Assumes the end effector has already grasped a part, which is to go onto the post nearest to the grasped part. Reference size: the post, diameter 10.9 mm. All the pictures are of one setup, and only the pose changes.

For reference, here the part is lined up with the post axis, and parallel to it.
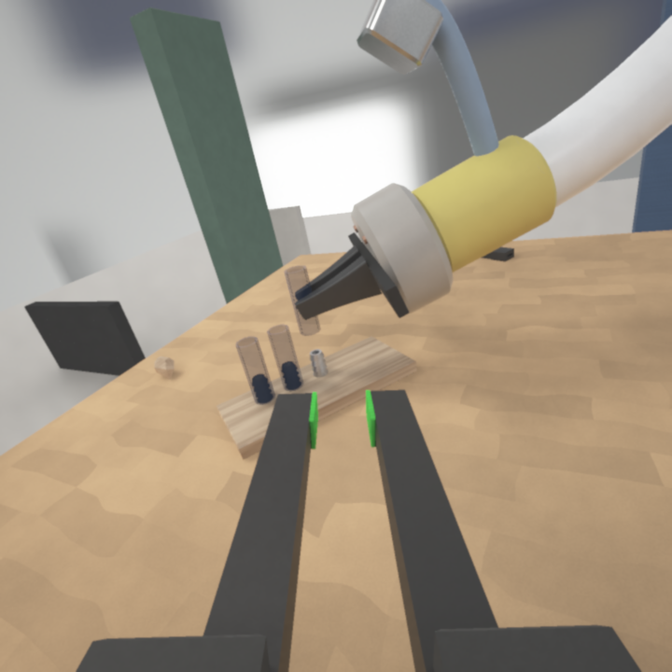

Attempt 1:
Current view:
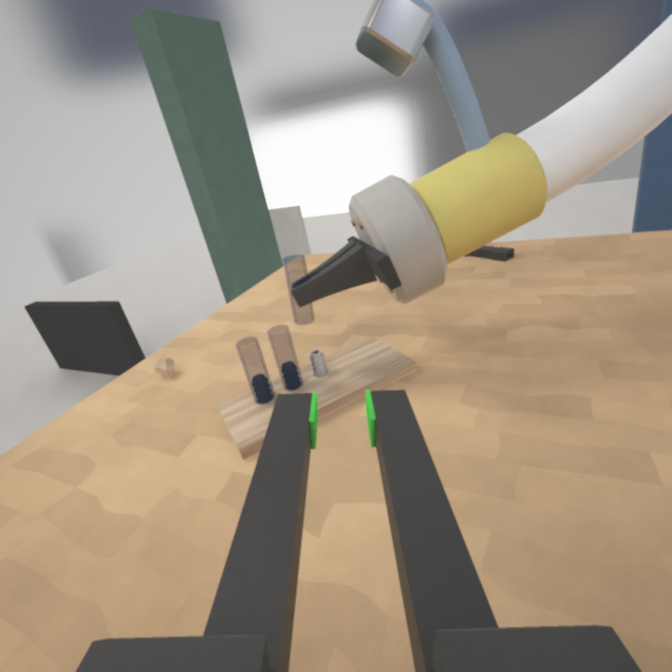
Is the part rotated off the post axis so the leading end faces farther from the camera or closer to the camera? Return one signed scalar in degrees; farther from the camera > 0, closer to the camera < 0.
0
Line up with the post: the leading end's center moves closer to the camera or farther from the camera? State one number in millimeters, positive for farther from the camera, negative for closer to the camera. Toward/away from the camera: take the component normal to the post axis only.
-5
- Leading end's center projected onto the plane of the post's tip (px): [311, 349]

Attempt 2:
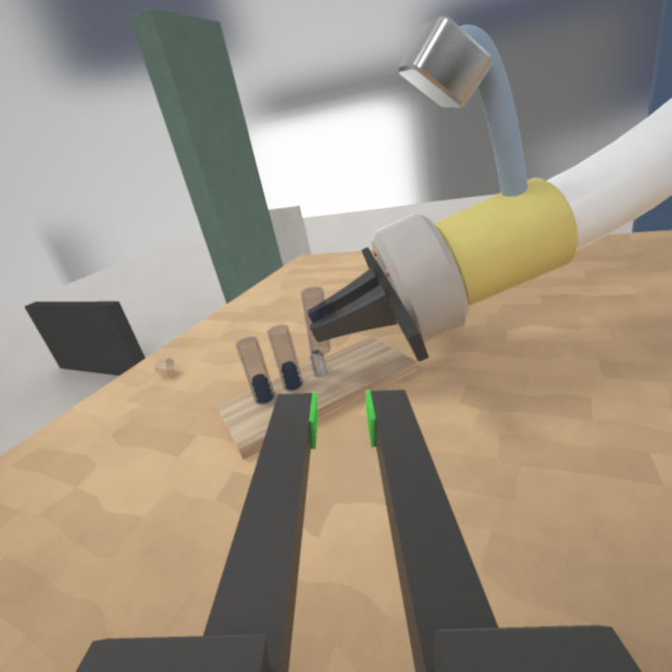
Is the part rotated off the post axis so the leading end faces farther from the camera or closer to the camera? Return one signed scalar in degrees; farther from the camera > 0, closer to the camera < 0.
+6
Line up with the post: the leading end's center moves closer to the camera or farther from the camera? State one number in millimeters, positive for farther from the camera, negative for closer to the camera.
+5
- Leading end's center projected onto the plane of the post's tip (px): [321, 354]

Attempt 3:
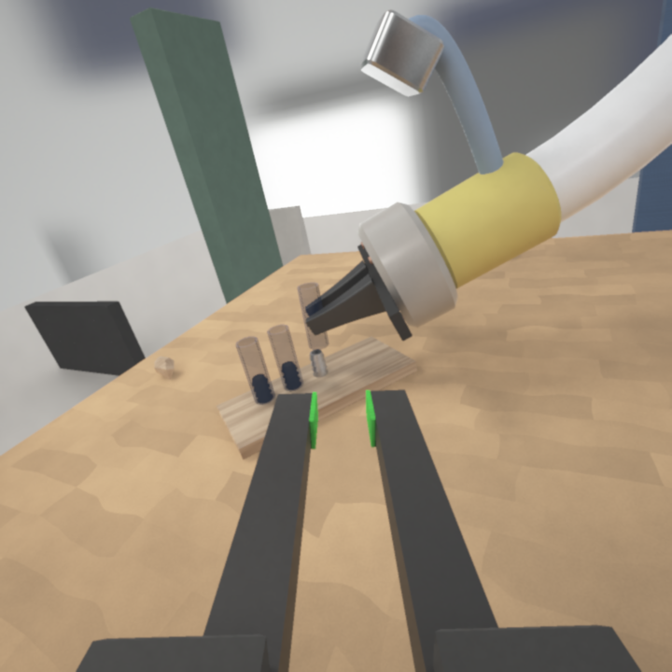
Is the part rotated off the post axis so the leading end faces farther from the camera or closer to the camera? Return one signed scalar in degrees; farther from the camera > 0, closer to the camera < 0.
-2
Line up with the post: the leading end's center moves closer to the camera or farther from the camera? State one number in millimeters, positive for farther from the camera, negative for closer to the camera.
-4
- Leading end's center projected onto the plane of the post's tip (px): [319, 348]

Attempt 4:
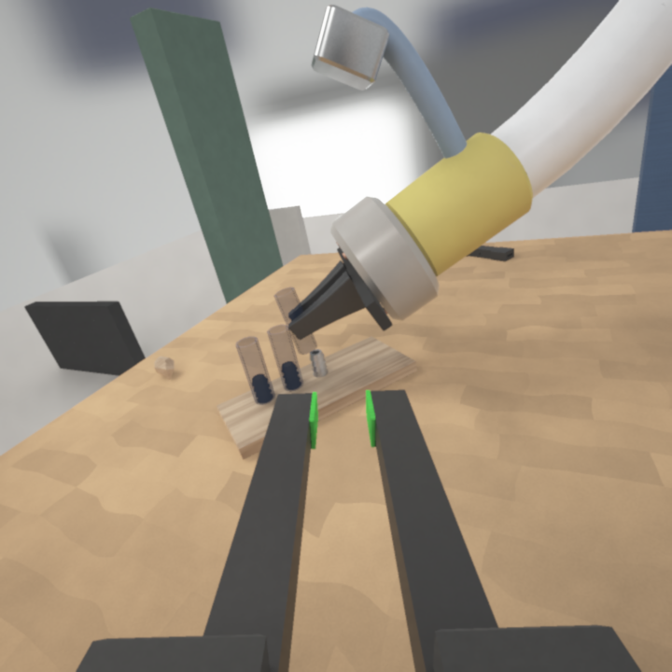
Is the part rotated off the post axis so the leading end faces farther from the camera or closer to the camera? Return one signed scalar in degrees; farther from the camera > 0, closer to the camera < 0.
-1
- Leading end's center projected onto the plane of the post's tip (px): [309, 353]

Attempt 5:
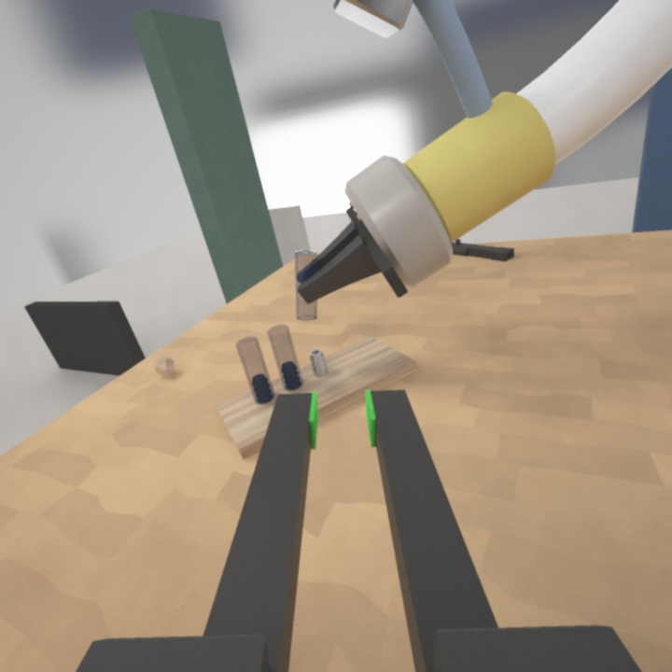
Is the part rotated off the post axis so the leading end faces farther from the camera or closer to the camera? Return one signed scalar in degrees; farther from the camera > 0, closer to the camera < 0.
-9
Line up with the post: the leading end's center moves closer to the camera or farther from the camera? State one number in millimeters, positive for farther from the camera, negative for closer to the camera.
-3
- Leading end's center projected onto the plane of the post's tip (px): [314, 350]

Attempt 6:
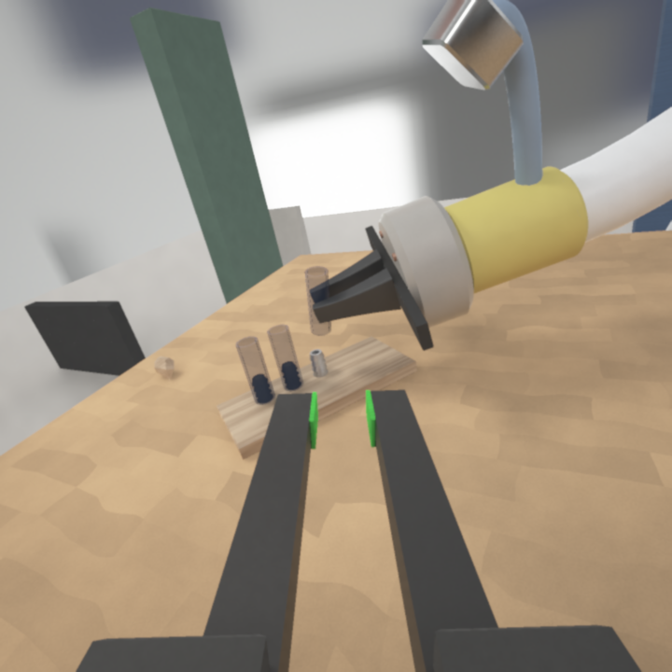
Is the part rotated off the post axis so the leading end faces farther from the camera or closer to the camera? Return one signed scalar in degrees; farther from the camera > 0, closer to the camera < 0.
+11
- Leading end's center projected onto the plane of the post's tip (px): [325, 350]

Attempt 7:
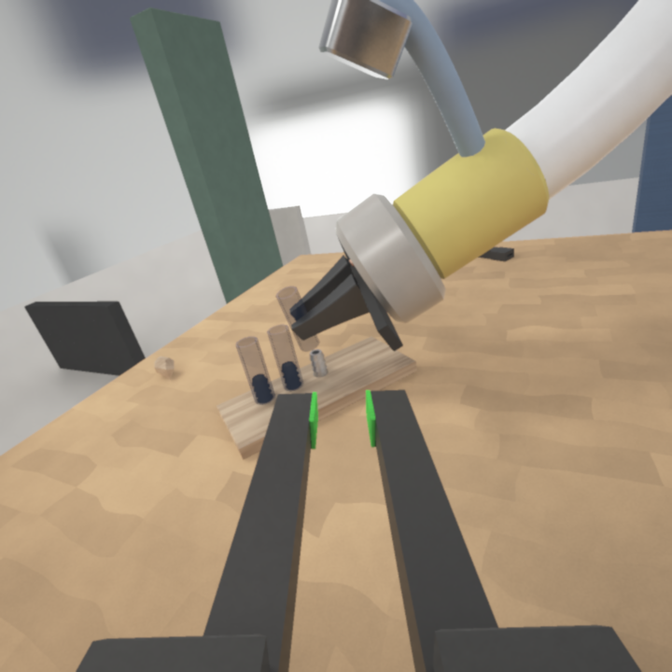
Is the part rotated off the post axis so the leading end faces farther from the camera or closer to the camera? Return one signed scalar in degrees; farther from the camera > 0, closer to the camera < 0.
+9
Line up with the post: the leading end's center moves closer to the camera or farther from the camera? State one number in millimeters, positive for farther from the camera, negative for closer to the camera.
0
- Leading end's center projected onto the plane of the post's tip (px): [311, 352]
